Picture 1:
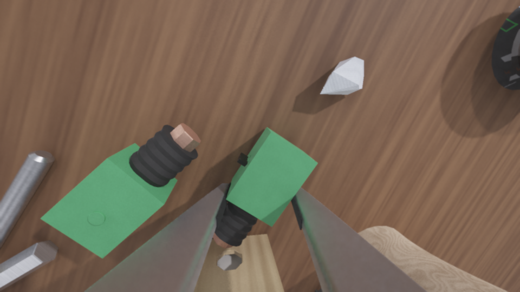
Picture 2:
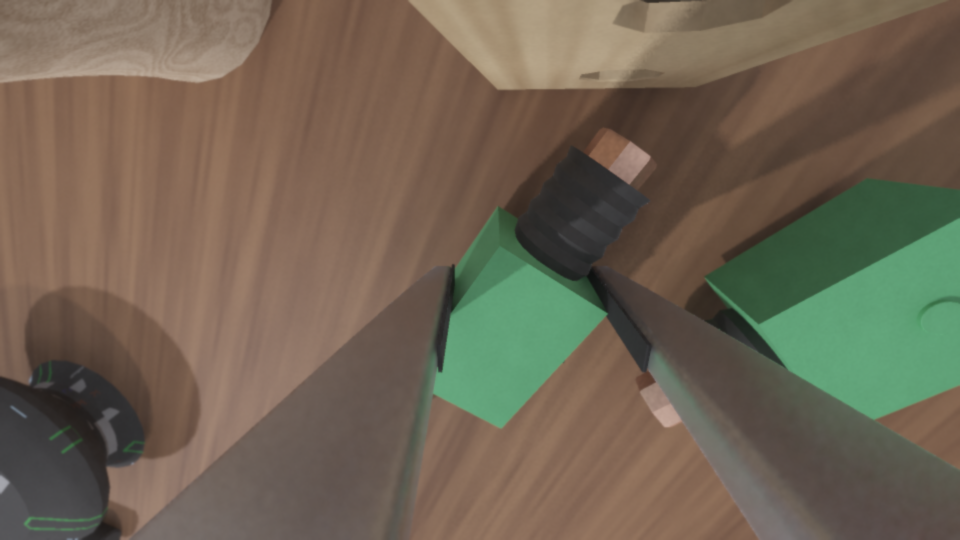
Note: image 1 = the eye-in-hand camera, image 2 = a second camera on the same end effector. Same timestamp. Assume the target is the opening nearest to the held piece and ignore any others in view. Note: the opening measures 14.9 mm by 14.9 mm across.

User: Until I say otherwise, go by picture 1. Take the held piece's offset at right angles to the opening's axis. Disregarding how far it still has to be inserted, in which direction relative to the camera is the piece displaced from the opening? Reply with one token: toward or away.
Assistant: away
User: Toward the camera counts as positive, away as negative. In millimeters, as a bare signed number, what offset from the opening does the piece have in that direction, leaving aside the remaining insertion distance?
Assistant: -2
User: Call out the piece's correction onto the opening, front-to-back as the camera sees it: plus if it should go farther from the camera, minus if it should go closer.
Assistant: -2 mm
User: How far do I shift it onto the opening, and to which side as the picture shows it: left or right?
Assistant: 4 mm to the right
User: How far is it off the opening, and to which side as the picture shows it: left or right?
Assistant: 4 mm to the left
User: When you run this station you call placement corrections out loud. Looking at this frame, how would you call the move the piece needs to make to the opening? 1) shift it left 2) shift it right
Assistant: 2
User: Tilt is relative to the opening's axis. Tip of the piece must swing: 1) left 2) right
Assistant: 2
